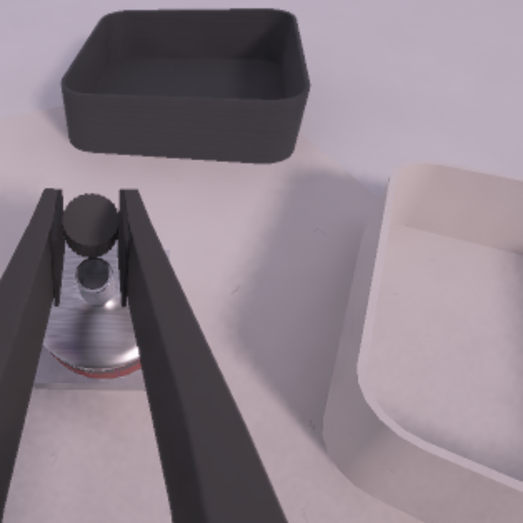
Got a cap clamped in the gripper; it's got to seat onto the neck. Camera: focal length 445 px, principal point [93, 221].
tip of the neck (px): [93, 274]
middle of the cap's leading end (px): [91, 232]
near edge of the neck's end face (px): [98, 292]
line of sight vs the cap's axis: 22°
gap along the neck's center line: 1.3 mm
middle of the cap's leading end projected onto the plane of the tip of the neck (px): [91, 234]
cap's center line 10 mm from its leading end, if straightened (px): [87, 218]
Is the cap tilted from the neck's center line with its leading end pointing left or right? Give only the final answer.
left
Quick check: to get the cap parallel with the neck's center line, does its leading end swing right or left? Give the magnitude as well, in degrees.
right, 5°
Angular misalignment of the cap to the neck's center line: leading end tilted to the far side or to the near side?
far side
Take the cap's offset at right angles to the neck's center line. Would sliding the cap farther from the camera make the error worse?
Yes
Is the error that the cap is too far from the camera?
Yes
